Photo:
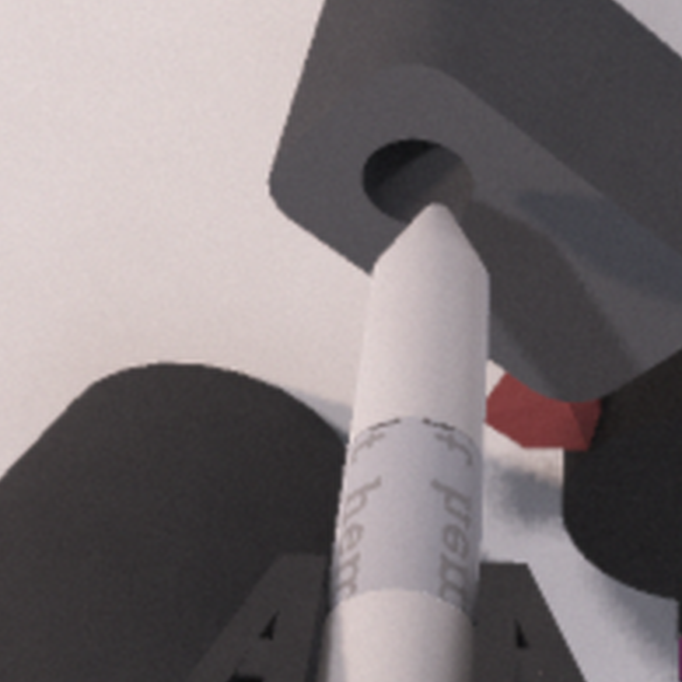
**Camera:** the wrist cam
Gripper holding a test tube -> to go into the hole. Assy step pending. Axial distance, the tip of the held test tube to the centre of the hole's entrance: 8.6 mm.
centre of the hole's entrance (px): (417, 183)
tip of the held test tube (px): (436, 215)
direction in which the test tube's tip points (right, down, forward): [0.06, -0.56, 0.83]
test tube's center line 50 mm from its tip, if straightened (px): (362, 676)
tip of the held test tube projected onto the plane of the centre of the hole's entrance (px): (445, 161)
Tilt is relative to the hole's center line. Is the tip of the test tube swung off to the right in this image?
No.
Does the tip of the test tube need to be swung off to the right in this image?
Yes.
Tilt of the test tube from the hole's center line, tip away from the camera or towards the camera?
away
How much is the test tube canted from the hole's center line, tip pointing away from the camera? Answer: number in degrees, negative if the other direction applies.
2.3
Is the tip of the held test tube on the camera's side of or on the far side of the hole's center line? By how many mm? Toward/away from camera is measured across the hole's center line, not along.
camera's side, 3.7 mm
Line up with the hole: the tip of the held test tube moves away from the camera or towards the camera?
away
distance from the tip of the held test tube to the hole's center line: 4.5 mm
